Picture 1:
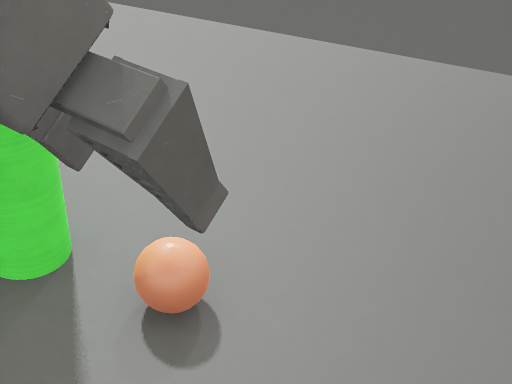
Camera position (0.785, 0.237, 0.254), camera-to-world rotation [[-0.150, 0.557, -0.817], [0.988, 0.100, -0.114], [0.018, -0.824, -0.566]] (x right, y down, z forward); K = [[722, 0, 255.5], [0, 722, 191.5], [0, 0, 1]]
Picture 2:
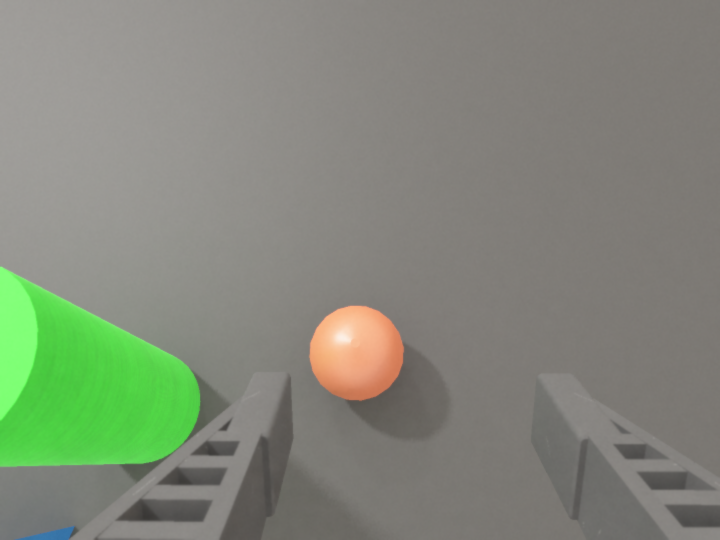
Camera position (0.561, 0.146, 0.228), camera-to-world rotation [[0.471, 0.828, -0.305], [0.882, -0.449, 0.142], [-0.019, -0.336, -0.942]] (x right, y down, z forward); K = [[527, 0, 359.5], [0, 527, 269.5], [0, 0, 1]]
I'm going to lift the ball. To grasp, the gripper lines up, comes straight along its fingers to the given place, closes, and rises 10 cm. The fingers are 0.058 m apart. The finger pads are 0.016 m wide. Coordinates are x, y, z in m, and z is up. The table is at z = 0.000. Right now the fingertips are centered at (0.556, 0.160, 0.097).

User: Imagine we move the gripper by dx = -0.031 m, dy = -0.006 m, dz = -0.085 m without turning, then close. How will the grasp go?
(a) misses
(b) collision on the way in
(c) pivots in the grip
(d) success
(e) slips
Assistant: d

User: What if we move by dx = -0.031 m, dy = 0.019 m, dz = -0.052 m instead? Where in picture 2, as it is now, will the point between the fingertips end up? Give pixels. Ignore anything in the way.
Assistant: (403, 317)

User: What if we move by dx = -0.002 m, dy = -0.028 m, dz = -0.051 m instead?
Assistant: (321, 457)

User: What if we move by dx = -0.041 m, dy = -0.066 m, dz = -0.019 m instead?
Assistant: (129, 395)

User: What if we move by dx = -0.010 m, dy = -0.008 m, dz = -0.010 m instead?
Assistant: (362, 391)

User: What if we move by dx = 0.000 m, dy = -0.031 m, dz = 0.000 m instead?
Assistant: (298, 471)
